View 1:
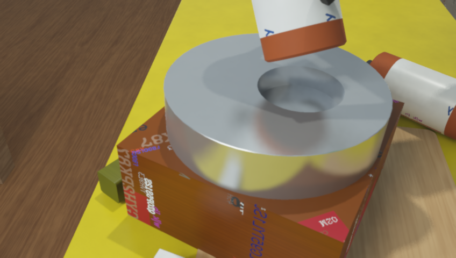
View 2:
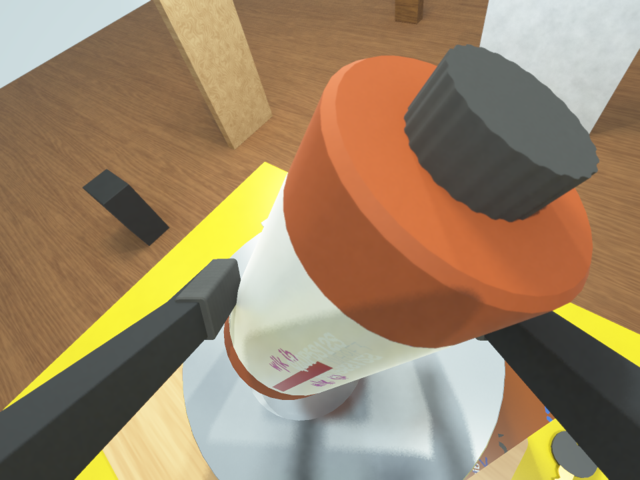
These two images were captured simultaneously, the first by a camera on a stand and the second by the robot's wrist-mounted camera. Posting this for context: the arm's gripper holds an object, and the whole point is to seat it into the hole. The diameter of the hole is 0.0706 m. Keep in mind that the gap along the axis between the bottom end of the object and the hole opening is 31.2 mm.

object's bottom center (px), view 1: (305, 53)
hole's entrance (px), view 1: (300, 87)
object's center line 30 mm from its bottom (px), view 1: (297, 14)
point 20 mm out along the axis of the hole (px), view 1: (304, 65)
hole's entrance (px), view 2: (303, 351)
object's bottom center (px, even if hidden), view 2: (287, 331)
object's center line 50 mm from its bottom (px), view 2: (325, 295)
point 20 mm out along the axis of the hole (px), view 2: (295, 340)
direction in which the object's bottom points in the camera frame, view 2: [-0.36, 0.49, 0.79]
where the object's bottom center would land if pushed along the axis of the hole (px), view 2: (302, 349)
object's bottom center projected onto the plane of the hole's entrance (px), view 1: (300, 88)
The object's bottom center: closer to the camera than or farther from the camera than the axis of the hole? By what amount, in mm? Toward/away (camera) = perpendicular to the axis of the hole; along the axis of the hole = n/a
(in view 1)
closer, 1.5 mm
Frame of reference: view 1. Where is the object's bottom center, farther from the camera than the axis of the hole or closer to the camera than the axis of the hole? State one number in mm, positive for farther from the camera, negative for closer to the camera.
-1.5
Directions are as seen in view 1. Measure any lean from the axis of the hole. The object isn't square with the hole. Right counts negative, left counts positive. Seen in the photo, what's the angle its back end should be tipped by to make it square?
-20°
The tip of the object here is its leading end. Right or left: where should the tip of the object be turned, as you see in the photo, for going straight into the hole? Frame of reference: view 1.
left
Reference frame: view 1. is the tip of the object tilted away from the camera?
no
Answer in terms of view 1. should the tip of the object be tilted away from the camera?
yes
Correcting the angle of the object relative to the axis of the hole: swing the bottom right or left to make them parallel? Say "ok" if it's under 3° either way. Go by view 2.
right
